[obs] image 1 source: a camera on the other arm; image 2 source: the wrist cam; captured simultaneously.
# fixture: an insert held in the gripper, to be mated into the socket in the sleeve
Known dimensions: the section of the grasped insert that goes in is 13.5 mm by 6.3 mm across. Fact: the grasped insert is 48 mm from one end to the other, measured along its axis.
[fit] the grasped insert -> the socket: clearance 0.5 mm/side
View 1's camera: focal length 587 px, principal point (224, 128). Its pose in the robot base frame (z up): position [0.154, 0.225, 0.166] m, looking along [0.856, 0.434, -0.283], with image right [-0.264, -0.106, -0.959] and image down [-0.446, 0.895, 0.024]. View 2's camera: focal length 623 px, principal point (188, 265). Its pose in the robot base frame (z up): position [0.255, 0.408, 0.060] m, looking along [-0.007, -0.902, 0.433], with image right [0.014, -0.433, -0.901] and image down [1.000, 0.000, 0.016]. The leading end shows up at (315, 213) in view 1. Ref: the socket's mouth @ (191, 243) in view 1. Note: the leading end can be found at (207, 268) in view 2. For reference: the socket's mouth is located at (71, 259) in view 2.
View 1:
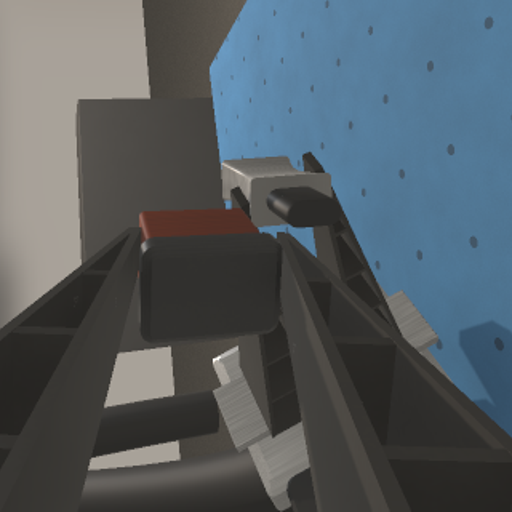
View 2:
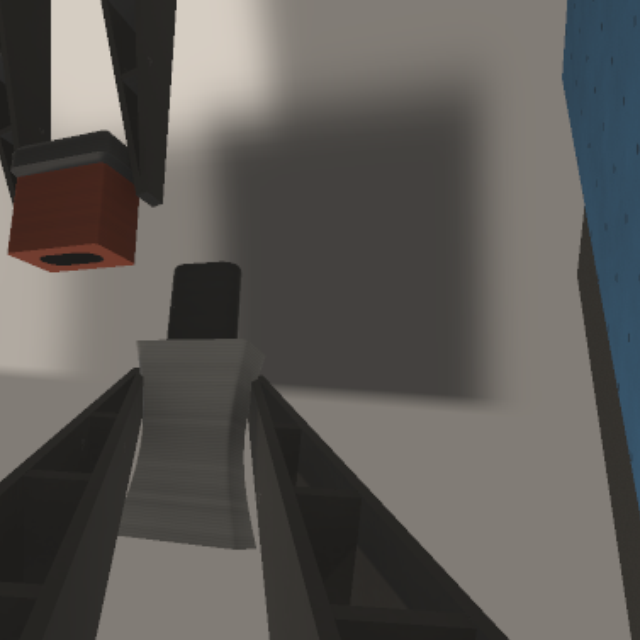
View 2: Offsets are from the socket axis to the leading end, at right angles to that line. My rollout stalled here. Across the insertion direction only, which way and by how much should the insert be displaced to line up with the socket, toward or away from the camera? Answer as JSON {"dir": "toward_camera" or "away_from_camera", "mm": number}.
{"dir": "away_from_camera", "mm": 11.1}
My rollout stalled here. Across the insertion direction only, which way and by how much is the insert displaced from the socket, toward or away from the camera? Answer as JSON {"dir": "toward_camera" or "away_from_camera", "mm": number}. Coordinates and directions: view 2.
{"dir": "toward_camera", "mm": 11.1}
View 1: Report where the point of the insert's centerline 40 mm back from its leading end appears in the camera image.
(264, 182)
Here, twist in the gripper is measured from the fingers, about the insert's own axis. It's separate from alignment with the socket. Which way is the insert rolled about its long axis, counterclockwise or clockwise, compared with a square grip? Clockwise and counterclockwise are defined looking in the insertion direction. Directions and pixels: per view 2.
Counterclockwise
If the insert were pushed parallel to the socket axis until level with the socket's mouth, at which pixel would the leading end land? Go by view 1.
(320, 218)
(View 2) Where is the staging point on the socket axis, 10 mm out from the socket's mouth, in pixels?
(66, 306)
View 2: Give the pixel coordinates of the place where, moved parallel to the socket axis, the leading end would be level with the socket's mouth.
(208, 253)
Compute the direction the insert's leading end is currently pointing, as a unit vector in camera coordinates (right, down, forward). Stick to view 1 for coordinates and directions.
[0.22, 0.09, -0.97]
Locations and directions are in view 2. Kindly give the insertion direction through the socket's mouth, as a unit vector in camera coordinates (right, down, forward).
[0.05, -0.96, 0.28]
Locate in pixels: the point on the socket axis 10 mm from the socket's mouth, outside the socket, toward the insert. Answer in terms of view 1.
(184, 227)
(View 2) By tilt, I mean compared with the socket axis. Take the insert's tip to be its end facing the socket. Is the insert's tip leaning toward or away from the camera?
It's leaning away from the camera.
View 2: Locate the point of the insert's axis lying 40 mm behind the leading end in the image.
(188, 488)
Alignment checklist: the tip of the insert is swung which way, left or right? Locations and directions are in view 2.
right
